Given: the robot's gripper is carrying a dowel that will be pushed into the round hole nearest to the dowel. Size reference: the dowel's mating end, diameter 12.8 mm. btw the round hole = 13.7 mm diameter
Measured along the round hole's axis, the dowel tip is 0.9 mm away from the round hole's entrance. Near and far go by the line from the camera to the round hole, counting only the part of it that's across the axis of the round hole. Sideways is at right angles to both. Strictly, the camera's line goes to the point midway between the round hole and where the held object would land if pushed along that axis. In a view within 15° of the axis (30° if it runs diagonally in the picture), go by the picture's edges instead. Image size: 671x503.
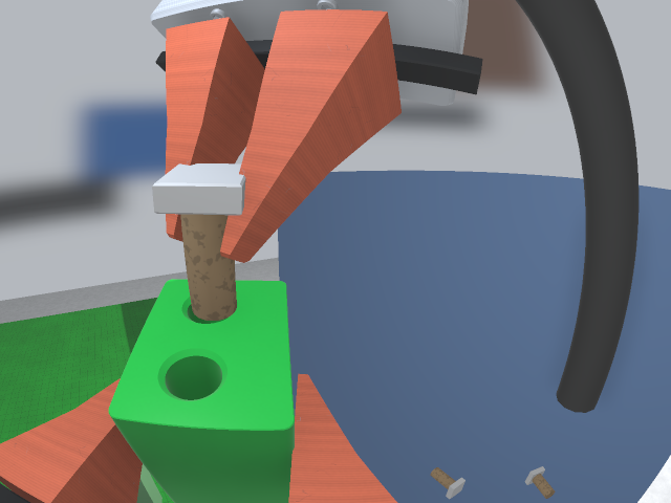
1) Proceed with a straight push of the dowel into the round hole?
Not yet. Move the dowel 1.4 mm left and 1.9 mm to the far side. Then slide it straight in.
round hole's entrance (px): (209, 305)
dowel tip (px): (214, 306)
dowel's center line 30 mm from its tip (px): (206, 203)
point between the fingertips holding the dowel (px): (205, 249)
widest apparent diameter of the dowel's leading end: 45 px
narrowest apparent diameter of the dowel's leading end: 27 px
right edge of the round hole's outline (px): (232, 302)
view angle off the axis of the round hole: 54.5°
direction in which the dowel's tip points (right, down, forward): [-0.11, 0.89, 0.45]
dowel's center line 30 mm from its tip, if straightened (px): (204, 202)
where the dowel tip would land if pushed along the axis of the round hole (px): (214, 308)
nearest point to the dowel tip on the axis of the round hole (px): (209, 302)
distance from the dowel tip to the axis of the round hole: 2.3 mm
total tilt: 1.6°
